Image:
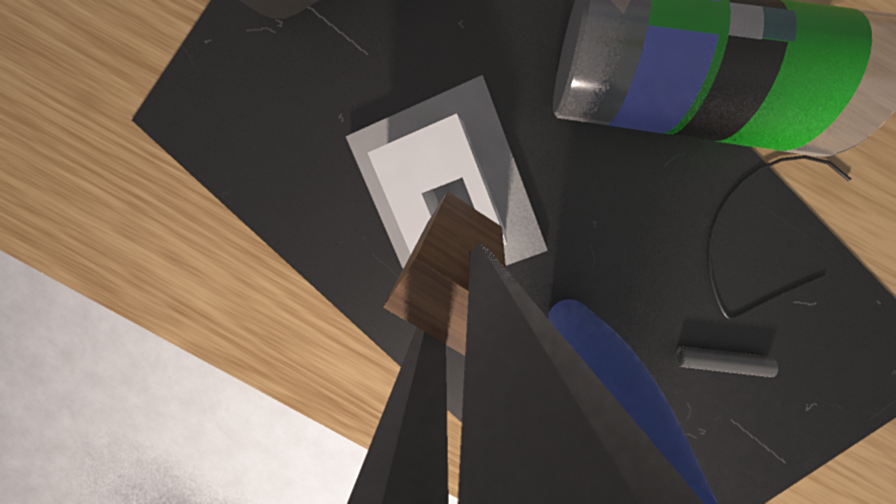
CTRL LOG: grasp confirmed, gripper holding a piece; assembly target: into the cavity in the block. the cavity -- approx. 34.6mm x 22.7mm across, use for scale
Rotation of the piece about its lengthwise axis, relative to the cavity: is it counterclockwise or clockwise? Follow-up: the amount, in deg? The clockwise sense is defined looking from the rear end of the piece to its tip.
34° counterclockwise
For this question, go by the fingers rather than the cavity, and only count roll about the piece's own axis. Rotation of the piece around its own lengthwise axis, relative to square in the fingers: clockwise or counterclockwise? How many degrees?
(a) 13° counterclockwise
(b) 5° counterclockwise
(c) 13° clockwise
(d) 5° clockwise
b
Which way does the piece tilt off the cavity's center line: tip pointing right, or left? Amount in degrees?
1° left
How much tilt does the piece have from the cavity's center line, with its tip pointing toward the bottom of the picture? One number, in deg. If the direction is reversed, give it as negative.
-9
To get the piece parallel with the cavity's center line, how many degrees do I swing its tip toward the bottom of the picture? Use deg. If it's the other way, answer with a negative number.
9
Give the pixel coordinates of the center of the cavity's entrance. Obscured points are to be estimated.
(454, 216)
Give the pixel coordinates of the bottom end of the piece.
(464, 223)
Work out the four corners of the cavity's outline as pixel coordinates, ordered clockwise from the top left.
(421, 193), (462, 176), (487, 239), (446, 255)
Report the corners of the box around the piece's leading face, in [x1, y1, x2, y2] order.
[427, 190, 502, 255]
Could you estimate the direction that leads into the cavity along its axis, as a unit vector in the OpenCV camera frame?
[0.10, -0.20, 0.97]
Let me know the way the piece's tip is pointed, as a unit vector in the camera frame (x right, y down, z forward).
[0.08, -0.34, 0.94]
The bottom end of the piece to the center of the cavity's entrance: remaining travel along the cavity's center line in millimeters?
Unclear when looking along the axis: about 25 to 47 mm. A side view would settle it.
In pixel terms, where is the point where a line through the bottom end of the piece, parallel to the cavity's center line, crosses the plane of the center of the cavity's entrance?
(469, 215)
